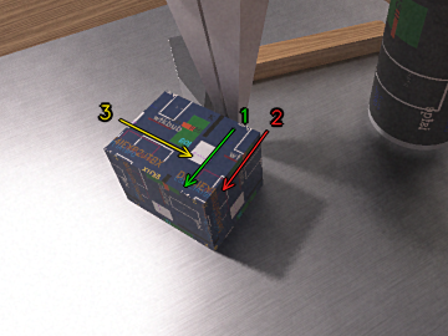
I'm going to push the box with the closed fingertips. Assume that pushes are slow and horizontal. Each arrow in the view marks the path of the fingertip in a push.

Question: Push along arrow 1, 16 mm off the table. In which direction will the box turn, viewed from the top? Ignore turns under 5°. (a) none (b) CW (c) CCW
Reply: a
